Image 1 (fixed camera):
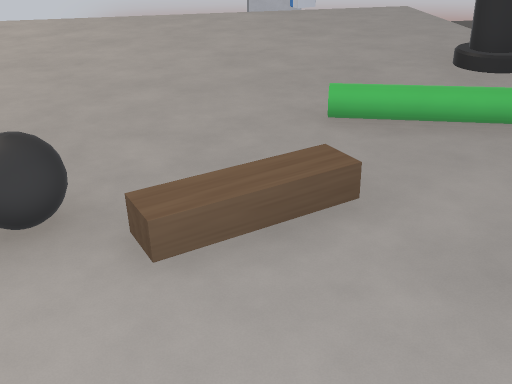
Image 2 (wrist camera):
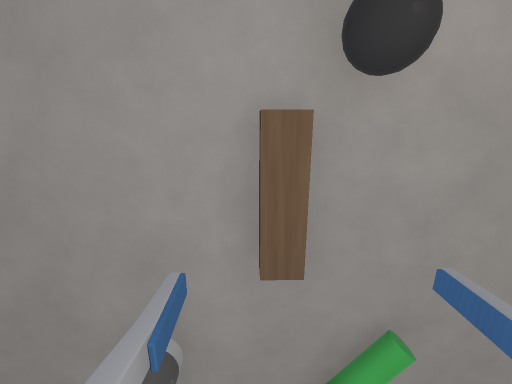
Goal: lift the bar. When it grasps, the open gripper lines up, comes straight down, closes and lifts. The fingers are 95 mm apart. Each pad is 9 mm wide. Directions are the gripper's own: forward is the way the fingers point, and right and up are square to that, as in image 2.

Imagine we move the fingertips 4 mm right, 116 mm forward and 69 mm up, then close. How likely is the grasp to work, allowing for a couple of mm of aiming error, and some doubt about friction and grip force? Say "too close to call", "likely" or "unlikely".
likely

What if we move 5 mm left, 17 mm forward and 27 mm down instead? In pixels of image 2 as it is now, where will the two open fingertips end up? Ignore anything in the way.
(188, 310) and (386, 306)

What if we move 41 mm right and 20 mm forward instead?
(287, 253) and (487, 251)

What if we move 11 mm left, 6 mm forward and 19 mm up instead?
(158, 230) and (402, 227)

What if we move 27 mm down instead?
(191, 340) and (421, 334)
